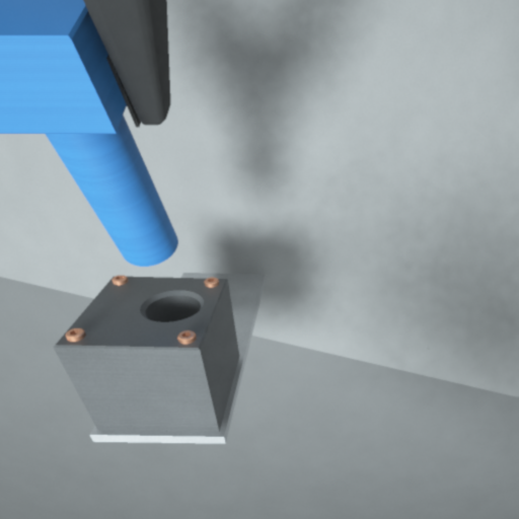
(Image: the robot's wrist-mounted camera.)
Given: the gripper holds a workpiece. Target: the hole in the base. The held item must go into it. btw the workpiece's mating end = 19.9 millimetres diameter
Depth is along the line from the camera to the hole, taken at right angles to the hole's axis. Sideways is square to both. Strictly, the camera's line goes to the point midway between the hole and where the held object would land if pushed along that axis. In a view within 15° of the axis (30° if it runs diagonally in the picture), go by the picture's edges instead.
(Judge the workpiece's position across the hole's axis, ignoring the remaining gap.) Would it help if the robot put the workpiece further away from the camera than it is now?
No
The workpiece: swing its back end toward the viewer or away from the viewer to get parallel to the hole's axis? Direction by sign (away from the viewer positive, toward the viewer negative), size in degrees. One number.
19
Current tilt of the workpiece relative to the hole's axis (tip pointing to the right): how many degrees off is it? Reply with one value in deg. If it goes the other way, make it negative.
10
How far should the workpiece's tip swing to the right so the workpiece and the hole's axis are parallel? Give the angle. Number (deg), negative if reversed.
-10
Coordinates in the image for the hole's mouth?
[172, 305]
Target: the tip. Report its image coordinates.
[150, 245]
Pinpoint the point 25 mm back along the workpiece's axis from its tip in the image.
[116, 181]
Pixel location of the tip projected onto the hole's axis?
[157, 248]
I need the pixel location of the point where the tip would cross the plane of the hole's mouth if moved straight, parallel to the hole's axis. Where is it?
[165, 301]
